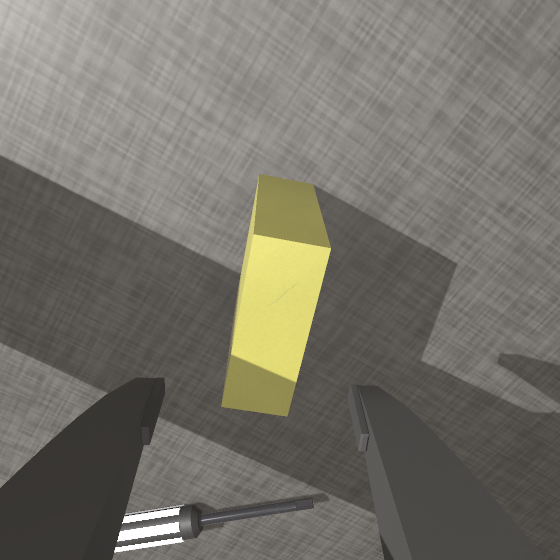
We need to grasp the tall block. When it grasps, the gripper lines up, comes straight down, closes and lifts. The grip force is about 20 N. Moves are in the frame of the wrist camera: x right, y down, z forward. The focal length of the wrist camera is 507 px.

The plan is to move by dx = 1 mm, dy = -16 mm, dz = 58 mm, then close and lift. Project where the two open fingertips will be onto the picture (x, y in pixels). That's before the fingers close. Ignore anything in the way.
[199, 314] and [331, 319]

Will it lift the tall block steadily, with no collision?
Yes.
